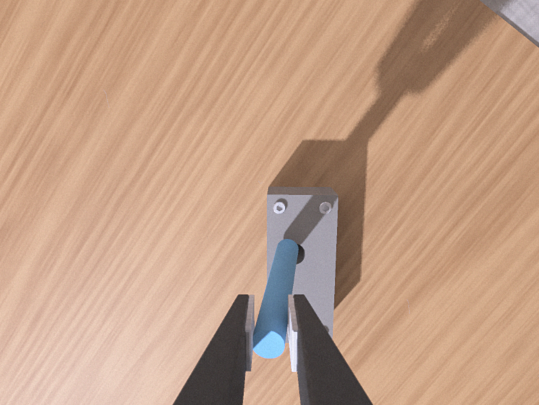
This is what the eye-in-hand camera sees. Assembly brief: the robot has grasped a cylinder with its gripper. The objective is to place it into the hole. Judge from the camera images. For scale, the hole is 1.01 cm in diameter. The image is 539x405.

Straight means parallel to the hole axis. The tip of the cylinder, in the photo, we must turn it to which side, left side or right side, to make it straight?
left

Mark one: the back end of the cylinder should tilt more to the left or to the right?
right

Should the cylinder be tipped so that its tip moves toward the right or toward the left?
Its tip should move toward the left.

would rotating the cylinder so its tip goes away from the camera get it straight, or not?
yes

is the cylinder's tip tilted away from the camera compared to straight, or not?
no

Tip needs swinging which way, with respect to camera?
Away from the camera.

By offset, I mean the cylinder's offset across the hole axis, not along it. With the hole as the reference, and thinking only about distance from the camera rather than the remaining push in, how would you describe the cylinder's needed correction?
Further from the camera

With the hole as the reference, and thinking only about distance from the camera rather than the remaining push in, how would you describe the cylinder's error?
Closer to the camera than the target

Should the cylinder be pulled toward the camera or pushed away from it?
pushed

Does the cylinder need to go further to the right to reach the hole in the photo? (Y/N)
Y

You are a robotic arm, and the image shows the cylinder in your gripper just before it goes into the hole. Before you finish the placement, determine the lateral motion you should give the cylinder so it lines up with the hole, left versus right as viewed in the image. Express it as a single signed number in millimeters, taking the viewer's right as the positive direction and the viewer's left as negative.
+3 mm

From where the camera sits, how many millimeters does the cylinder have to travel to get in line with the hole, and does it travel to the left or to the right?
3 mm, to the right
